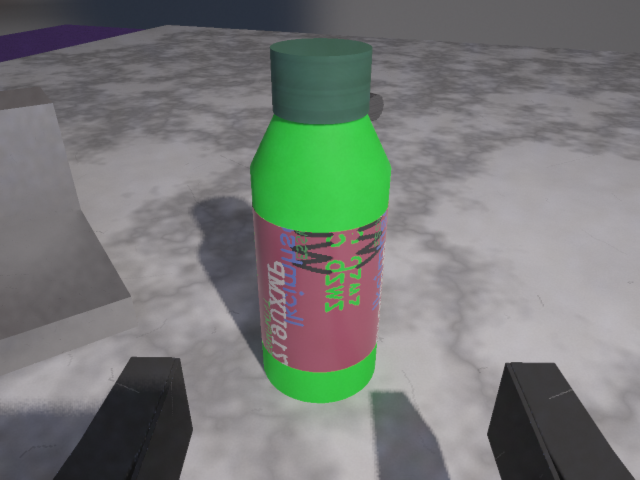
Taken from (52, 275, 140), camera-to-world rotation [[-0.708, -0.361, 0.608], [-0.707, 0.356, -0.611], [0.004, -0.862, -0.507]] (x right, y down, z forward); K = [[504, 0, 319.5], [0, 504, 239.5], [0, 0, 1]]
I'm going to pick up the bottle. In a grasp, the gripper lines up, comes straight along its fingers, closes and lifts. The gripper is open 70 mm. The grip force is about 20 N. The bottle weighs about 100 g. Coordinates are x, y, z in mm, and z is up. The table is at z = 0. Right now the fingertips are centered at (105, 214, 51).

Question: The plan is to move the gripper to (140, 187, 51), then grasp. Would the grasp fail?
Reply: Yes.
